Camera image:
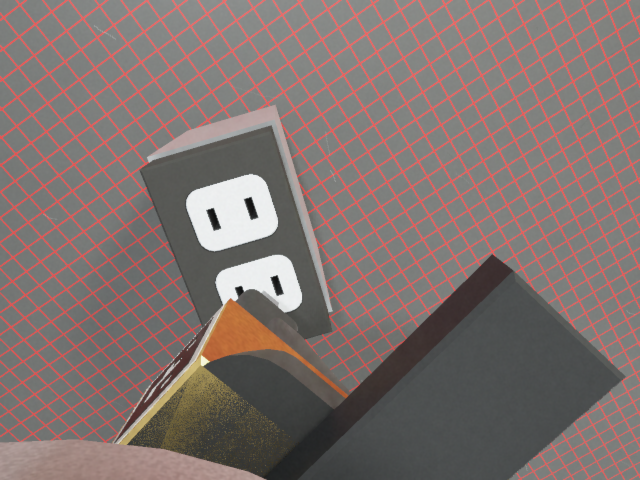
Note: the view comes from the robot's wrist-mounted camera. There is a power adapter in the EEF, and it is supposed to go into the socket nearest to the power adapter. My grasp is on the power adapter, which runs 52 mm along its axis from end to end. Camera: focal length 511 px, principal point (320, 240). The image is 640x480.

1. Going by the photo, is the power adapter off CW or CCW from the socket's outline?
It's off 32° CCW.
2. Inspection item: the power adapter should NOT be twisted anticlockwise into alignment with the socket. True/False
True
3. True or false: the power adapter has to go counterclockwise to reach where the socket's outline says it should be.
False.
